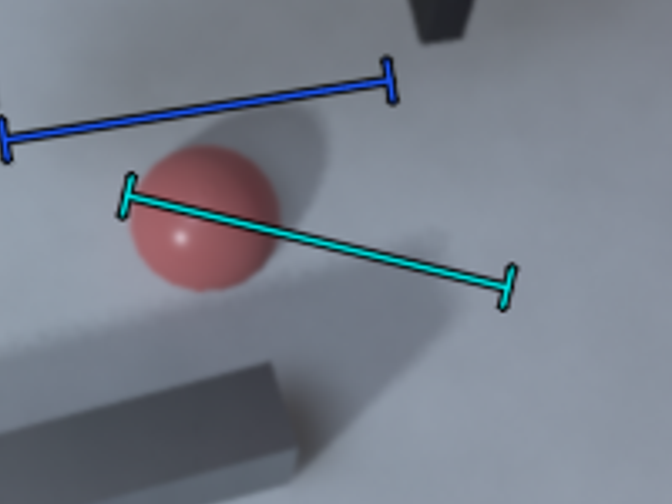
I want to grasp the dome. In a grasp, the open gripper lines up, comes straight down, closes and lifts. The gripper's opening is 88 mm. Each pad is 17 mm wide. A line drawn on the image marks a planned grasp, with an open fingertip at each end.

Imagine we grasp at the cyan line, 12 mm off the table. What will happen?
It slips out of the fingers as they lift.
